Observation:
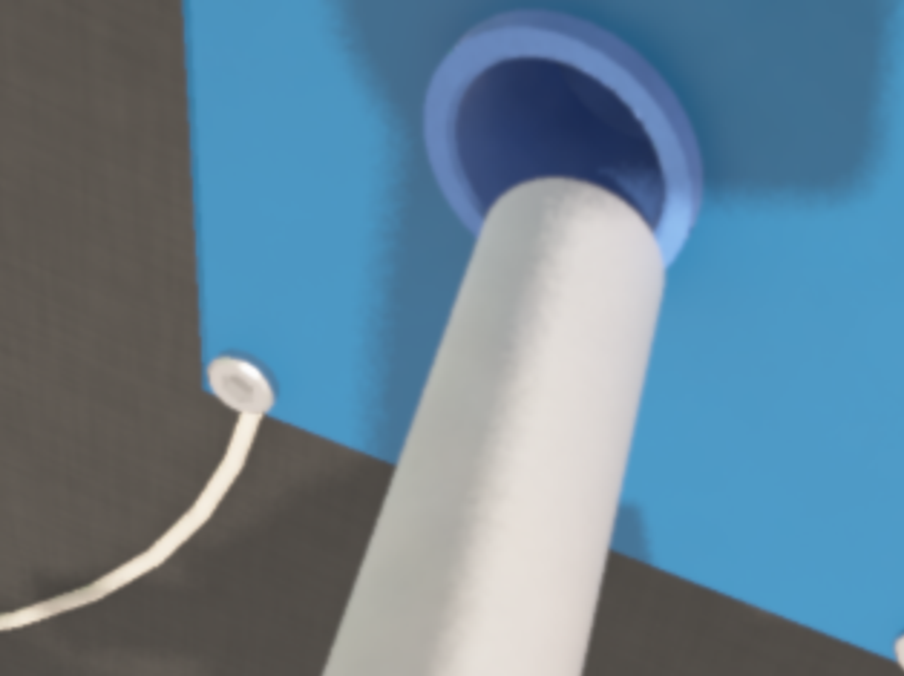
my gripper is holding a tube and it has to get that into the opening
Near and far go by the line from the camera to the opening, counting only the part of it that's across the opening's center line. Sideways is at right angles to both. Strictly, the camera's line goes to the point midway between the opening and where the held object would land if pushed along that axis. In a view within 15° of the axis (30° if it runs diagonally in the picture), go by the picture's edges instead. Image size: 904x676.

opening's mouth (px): (558, 169)
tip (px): (573, 263)
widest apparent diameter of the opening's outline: 238 px
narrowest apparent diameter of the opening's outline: 175 px
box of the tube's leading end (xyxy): [481, 178, 663, 341]
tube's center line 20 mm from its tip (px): (535, 398)
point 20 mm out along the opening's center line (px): (471, 295)
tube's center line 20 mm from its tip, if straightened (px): (491, 393)
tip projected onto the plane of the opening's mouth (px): (579, 254)

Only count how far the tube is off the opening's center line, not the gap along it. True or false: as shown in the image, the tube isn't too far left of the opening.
True

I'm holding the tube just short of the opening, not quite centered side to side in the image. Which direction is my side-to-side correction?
Leftward.

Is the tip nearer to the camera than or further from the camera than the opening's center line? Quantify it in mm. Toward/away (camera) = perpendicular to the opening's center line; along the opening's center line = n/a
further, 6.0 mm

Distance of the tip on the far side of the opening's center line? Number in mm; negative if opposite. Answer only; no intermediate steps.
6.0

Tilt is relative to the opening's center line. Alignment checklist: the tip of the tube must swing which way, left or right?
right
